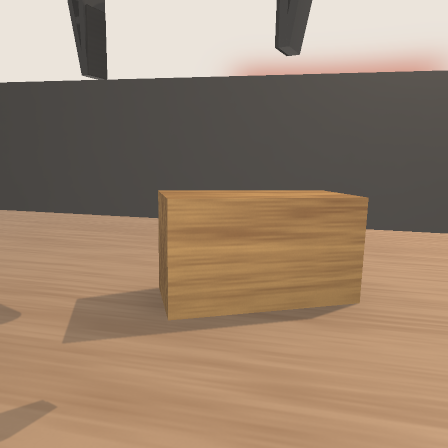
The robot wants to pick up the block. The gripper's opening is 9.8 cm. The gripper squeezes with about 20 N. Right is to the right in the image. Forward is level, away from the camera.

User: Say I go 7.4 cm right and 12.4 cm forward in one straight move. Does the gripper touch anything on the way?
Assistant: No
